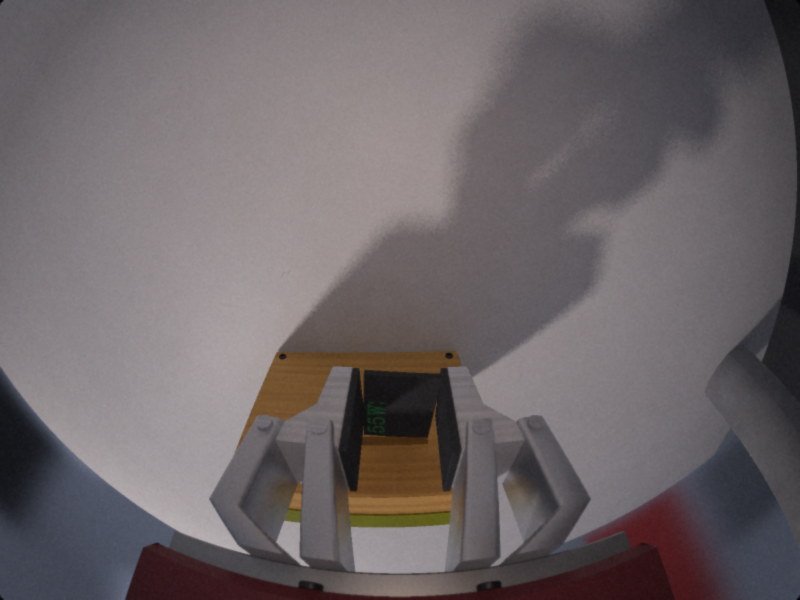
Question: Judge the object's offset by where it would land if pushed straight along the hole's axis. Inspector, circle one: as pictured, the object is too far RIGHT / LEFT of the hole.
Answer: Right
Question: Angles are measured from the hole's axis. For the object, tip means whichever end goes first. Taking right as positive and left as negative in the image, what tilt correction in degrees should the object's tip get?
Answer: 4°
